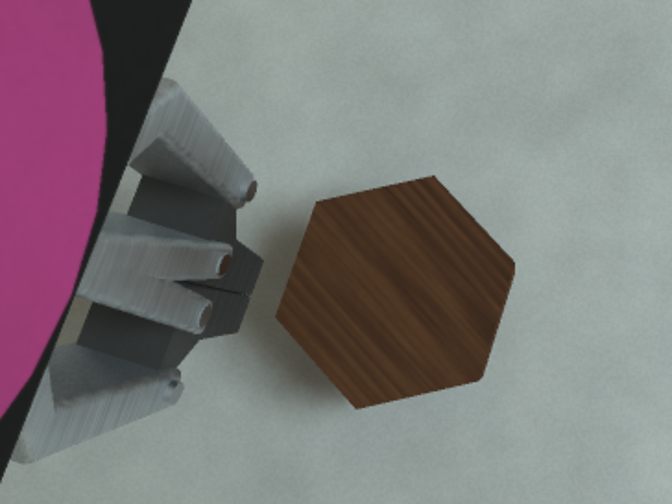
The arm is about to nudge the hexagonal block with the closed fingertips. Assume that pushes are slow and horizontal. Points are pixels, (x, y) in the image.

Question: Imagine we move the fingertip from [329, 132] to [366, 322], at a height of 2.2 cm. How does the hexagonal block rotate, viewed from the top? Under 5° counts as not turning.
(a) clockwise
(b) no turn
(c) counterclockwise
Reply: c
